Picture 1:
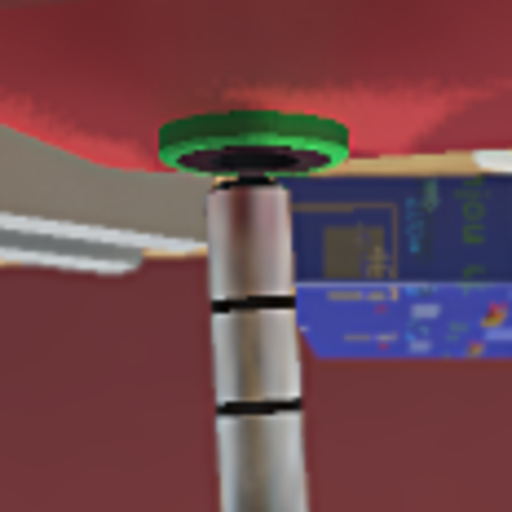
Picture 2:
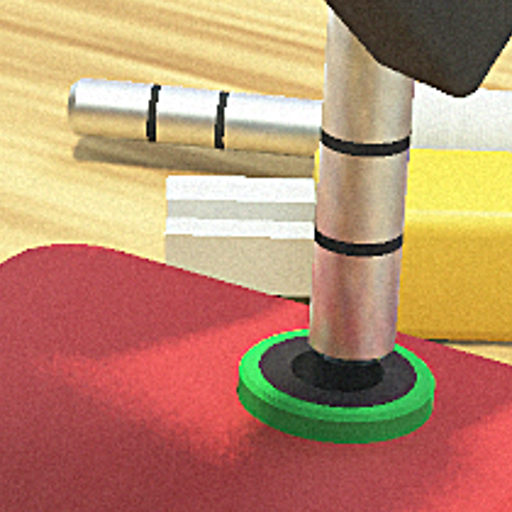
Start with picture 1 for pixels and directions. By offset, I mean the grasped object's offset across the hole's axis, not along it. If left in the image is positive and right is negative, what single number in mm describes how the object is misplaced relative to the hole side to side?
+0.6 mm

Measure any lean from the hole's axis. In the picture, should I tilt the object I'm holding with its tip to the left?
No
